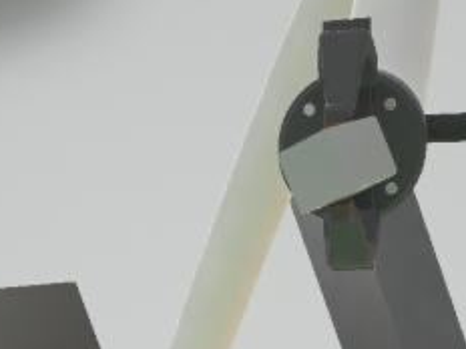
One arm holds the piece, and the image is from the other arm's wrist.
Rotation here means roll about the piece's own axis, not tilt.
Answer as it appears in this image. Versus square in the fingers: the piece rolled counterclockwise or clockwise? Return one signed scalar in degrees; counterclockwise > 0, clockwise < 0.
23
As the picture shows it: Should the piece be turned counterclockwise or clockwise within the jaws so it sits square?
Clockwise
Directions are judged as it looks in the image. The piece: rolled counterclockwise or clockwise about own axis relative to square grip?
Counterclockwise
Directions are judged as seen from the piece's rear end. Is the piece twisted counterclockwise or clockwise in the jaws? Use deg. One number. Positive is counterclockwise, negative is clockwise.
-23
